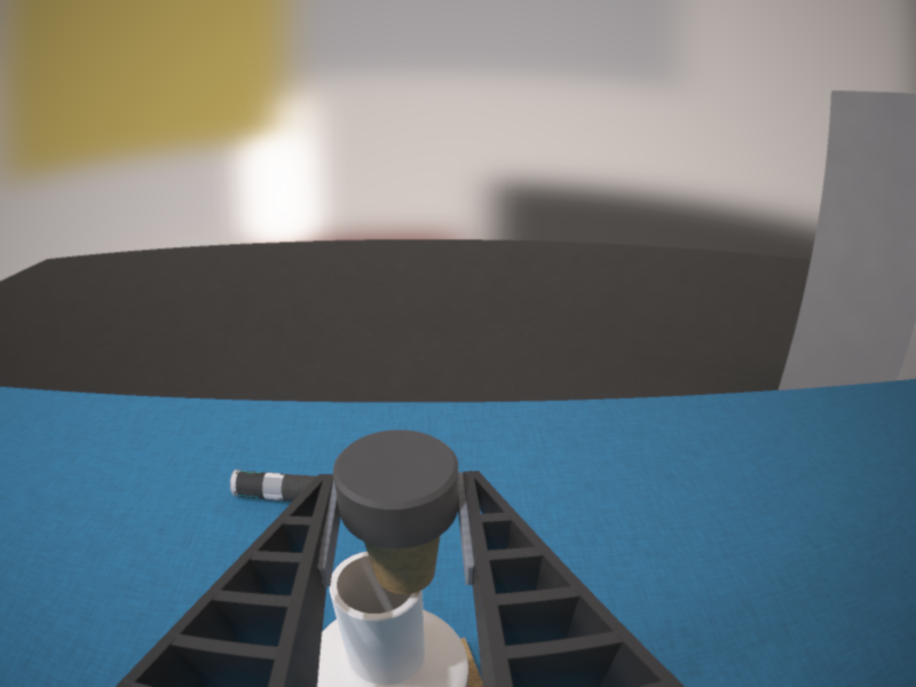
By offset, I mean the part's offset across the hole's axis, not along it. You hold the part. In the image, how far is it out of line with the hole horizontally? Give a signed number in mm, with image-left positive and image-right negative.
-8 mm
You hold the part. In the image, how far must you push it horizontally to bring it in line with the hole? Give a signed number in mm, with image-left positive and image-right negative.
+8 mm
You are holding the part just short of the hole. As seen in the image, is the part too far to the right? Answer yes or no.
Yes
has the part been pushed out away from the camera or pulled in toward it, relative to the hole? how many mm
pushed out away from the camera, 1 mm
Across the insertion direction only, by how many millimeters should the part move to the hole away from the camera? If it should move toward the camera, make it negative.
-1 mm
